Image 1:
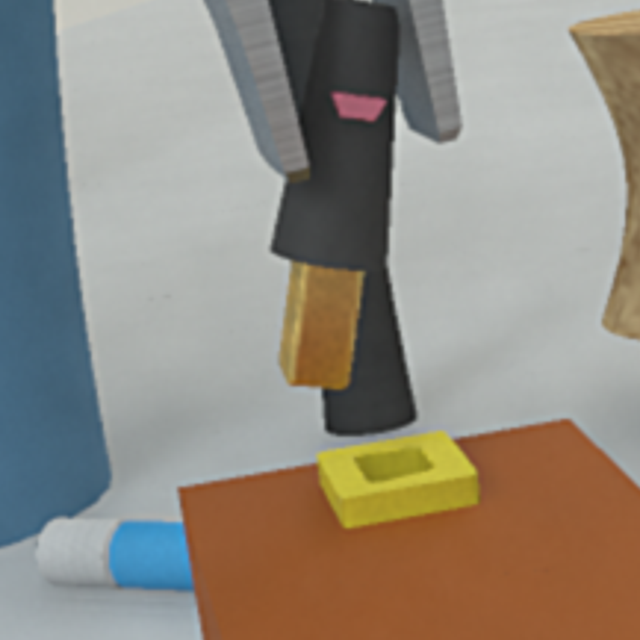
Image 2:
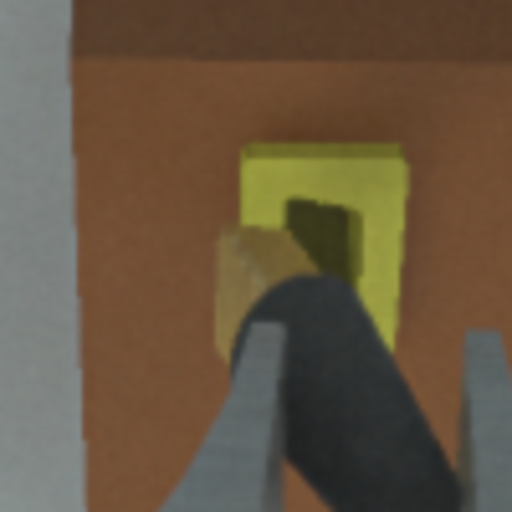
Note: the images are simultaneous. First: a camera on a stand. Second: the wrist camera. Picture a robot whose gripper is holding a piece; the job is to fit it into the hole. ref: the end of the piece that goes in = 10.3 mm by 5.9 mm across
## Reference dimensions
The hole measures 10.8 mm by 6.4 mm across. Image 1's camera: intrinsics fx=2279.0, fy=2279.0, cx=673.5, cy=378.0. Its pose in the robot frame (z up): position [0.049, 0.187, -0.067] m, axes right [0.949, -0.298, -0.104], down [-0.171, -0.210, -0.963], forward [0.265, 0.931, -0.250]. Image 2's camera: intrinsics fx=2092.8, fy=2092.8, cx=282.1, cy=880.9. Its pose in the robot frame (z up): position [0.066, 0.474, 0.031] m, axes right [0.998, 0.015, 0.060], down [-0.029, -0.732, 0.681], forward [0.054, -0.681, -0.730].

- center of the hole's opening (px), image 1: [394, 463]
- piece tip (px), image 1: [312, 377]
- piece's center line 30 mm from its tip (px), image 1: [355, 61]
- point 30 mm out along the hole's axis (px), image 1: [350, 151]
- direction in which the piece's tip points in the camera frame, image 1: [-0.16, 0.97, 0.18]
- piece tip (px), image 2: [251, 281]
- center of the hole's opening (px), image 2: [321, 262]
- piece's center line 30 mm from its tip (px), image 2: [393, 488]
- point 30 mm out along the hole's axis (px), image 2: [352, 460]
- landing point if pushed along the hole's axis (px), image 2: [246, 229]
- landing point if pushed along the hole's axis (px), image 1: [326, 467]

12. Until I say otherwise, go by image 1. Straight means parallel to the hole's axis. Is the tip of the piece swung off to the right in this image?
No.

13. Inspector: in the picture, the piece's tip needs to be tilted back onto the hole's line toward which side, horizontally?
Right

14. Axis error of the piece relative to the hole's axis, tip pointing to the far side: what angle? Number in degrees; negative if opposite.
-2

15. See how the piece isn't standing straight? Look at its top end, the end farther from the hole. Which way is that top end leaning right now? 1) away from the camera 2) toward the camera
1

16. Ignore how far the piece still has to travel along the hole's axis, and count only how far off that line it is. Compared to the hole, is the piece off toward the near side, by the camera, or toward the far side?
Toward the far side, 2.1 mm.
